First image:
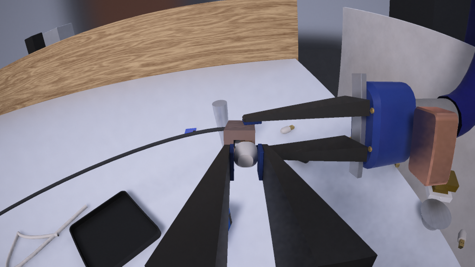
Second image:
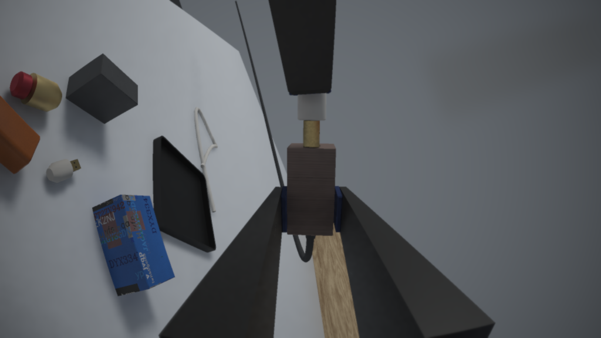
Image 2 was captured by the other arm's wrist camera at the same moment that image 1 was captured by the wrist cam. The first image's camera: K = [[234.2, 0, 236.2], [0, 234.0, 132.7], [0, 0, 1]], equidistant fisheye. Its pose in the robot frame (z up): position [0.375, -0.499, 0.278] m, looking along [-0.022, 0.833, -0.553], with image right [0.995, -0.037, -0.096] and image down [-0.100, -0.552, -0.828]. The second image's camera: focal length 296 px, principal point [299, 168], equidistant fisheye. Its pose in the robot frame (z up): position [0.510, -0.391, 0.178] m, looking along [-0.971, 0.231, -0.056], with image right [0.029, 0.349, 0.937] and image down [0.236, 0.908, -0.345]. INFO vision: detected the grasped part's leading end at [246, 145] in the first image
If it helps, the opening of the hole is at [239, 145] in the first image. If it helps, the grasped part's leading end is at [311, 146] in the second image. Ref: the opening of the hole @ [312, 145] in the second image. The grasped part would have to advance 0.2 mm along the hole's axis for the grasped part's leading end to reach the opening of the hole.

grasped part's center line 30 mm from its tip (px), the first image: [245, 159]
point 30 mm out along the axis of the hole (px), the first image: [237, 159]
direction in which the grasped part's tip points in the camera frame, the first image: [0.05, -0.22, 0.97]
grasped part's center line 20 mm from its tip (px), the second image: [311, 102]
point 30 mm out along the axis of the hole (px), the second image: [312, 82]
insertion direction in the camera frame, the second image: [-0.01, 0.98, 0.18]
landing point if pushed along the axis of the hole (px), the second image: [311, 146]
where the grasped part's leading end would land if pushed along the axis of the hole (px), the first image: [246, 145]
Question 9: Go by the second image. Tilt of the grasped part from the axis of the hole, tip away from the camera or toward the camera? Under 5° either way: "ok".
ok
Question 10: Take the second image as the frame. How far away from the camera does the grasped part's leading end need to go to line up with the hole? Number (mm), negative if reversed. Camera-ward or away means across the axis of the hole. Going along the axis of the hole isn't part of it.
4.9
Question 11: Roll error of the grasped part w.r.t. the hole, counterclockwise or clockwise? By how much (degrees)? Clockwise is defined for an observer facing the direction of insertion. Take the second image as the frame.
0°
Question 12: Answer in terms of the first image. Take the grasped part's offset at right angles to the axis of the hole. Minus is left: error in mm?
4.9 mm
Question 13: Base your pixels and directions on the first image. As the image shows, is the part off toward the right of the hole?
Yes
